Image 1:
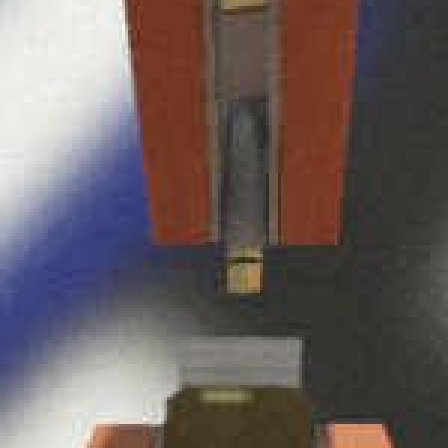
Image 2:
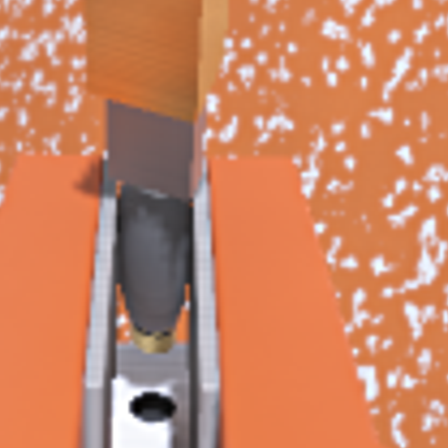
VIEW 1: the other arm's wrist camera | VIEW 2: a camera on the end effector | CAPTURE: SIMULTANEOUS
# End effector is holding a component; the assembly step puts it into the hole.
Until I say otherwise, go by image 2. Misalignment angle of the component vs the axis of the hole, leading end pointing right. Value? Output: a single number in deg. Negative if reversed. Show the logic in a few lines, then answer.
Leading end at [152, 339]
30 mm back along its center line: [155, 146]
If it were straight, that would be at [153, 179]
The difference has a component of 2.0 px right
At about 13.03 px/mm, that's 2.0 / 13.03 = 0.2 mm
Its tail end leans asin(0.2 / 30) = 0° that way
=> 0
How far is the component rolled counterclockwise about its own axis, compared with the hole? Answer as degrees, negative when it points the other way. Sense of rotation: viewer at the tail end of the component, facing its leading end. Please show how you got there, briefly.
Across its leading end, its midline runs from [130, 332] to [174, 346]
Matched to the hole, that would run from [129, 338] to [175, 339]
So it's rolled about 18° clockwise
=> -18
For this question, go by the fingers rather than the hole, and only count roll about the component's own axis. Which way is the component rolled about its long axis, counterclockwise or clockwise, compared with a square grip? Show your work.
Across its leading end, its midline runs from [130, 332] to [174, 346]
Square in the fingers, that would run from [129, 338] to [175, 339]
So it's rolled about 18° clockwise
=> clockwise
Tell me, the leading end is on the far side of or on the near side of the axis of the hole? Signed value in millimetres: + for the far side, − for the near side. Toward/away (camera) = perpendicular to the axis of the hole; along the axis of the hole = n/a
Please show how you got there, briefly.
Image 2: leading end at [152, 339], hole at [152, 407]
Image 1: leading end at [244, 289], hole at [242, 344]
Let g be the gap along the axis, d the offset away from image 2's camera, and s the offset to the right in image 2
s ≈ 0.0 mm
In image 2 it looks 6.2 mm out along the axis: 0.37 g + 0.93 d = 6.2
In image 1 it looks 7.2 mm out along the axis: 0.99 g - 0.12 d = 7.2
Solving: g = 7.7 mm, d = 3.6 mm
=> 3.6
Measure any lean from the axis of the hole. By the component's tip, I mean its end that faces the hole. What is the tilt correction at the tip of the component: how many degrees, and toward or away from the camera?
6° away from the camera
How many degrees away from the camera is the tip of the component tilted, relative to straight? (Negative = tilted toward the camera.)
-6°
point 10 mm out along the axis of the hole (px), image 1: [243, 266]
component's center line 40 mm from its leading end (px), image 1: [250, 12]
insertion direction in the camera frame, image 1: [-0.02, 1.00, -0.04]
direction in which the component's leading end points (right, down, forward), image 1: [-0.02, 0.99, -0.14]
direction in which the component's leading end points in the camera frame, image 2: [-0.01, 0.54, 0.84]
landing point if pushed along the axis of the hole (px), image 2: [152, 372]
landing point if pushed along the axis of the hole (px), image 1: [243, 348]
